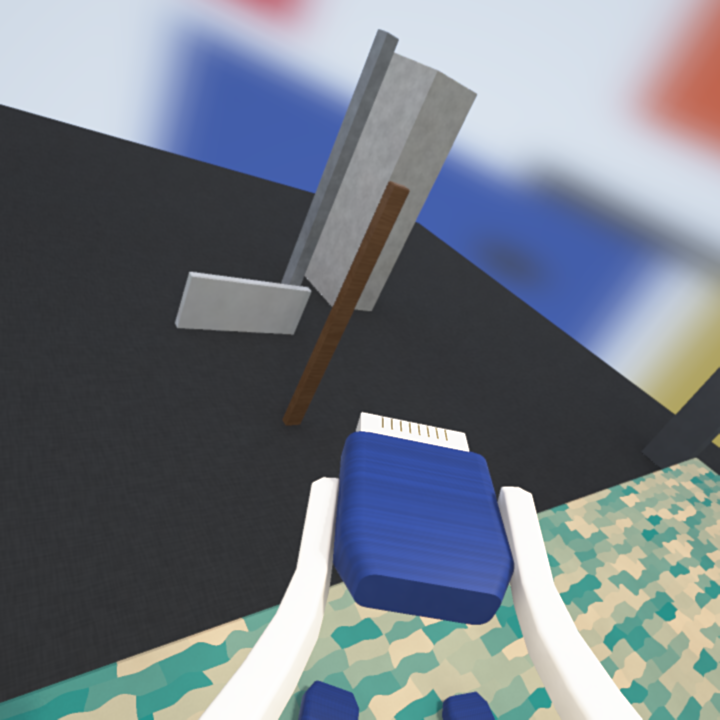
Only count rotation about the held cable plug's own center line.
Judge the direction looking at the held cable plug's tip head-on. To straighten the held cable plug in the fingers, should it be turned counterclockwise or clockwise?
Clockwise
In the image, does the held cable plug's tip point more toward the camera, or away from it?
Away
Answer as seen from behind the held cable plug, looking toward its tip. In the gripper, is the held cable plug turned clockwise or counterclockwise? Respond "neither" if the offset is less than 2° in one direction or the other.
Clockwise
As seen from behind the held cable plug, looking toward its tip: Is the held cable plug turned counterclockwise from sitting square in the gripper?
No
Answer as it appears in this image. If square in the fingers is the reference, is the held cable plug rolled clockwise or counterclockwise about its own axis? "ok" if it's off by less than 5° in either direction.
Clockwise
